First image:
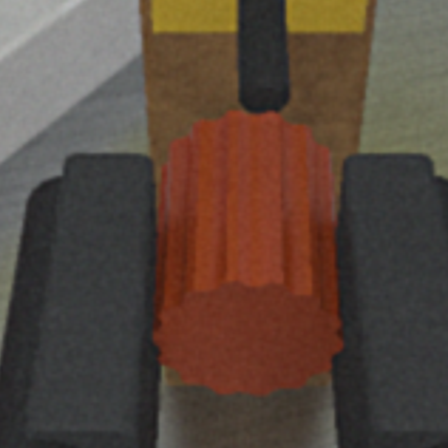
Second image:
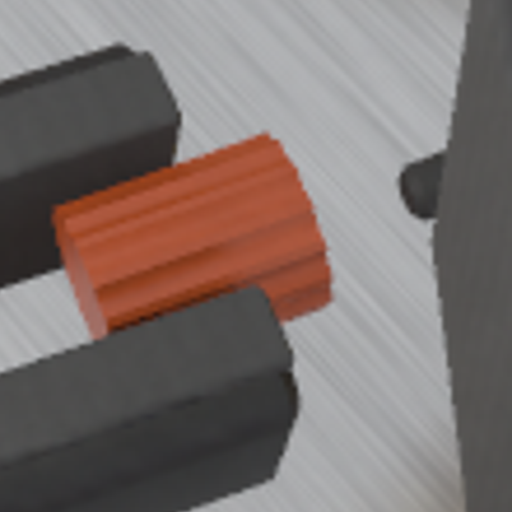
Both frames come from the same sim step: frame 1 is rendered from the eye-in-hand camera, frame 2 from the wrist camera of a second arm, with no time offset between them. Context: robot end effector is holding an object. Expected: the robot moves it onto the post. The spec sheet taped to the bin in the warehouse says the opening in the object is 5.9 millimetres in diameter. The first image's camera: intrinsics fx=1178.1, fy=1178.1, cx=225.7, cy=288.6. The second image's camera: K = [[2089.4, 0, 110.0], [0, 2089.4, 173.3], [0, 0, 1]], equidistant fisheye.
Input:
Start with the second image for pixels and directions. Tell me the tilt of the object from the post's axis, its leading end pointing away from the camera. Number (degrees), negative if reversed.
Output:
-0.4
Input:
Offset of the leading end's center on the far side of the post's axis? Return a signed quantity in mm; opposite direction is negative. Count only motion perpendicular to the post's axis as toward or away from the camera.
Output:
0.9
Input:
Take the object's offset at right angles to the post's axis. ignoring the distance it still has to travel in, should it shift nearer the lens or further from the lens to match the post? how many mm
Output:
nearer the lens, 0.9 mm
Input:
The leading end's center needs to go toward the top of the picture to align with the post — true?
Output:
no
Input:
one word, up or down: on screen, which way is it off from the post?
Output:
up
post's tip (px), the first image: (264, 101)
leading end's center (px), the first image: (247, 174)
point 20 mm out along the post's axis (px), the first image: (268, 243)
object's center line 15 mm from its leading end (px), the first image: (247, 290)
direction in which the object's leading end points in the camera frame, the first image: [0.01, -0.78, 0.63]
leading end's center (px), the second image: (296, 220)
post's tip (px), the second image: (407, 196)
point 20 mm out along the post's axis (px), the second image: (210, 271)
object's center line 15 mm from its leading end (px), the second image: (145, 274)
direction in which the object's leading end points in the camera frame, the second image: [0.93, -0.33, 0.14]
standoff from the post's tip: 10.6 mm
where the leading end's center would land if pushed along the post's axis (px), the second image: (398, 181)
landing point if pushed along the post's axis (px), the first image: (246, 103)
